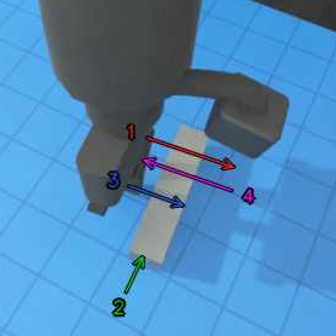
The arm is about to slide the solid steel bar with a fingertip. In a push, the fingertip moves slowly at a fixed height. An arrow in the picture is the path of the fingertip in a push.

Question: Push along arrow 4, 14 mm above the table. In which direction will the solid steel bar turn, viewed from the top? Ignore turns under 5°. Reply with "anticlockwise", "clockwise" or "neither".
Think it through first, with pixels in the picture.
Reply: The push goes from (231, 190) to (144, 160).
In the picture, it goes mostly left.
The center of mass is at (171, 195).
The push's line passes above the center of mass.
Pushing left, above the center of mass, turns it counterclockwise.
Answer: anticlockwise
